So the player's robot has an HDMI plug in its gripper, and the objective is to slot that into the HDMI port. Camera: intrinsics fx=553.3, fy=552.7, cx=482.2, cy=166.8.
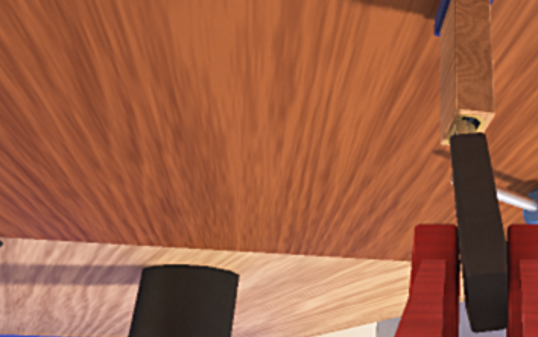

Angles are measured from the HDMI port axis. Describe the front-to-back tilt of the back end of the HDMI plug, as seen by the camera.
Leaning toward the camera
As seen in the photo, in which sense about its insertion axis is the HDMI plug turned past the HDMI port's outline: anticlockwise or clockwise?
anticlockwise
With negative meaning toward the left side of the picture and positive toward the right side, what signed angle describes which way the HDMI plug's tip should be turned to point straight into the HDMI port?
+4.1°
